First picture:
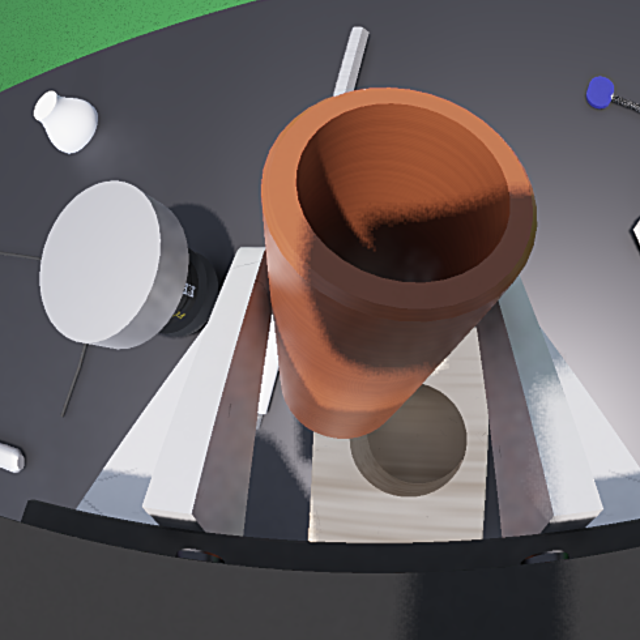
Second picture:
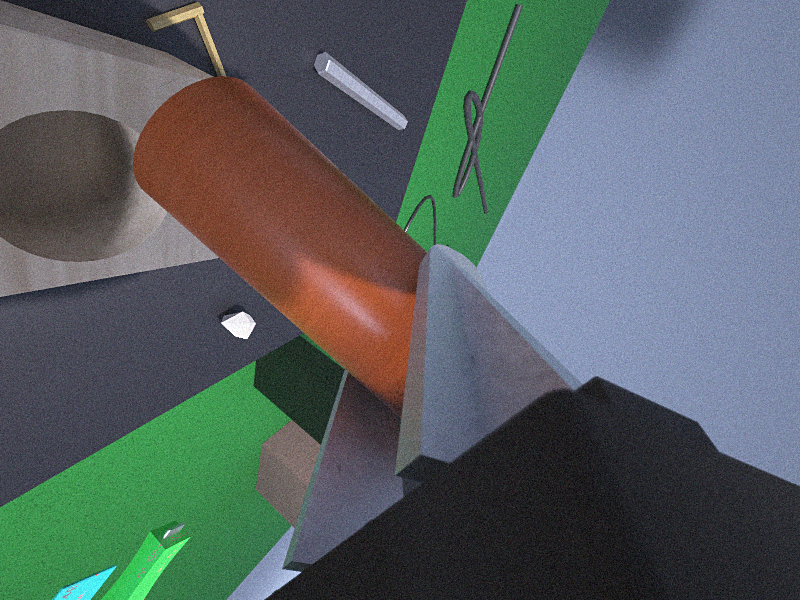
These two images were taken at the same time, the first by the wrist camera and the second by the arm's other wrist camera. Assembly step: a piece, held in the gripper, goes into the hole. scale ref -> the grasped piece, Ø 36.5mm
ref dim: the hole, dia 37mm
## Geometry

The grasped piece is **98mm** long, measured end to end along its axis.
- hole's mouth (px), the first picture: [407, 440]
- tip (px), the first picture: [342, 378]
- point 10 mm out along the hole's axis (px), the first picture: [402, 443]
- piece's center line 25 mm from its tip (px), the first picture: [350, 353]
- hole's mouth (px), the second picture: [90, 193]
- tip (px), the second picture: [206, 145]
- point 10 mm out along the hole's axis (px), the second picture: [113, 212]
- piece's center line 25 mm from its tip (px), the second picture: [282, 214]
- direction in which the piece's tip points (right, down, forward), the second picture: [-0.73, -0.68, -0.08]
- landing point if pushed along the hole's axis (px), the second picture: [174, 125]
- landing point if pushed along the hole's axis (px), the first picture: [353, 379]

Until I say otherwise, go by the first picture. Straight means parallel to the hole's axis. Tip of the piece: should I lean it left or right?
Right.

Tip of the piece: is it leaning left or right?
Left.

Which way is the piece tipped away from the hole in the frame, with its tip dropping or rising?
dropping

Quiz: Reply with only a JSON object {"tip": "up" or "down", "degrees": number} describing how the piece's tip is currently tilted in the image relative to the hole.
{"tip": "down", "degrees": 13}

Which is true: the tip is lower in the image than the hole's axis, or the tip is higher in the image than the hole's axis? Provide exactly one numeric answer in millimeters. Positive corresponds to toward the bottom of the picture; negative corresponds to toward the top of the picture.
-19.4

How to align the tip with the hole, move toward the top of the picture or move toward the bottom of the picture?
down

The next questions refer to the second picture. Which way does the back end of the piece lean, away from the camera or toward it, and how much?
Away from the camera, 22 degrees.

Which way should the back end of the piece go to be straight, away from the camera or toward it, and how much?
Toward the camera, 22 degrees.

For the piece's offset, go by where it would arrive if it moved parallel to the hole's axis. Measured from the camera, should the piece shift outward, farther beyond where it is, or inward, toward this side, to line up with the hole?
Inward

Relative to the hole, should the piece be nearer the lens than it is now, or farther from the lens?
Nearer

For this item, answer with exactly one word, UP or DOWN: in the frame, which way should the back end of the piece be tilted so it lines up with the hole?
UP
